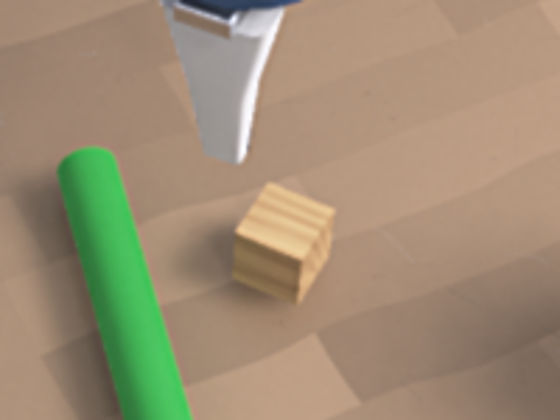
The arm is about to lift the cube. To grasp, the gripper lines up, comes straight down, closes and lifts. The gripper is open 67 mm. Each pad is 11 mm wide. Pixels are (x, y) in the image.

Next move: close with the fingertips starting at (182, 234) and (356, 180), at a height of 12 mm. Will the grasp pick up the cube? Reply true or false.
false
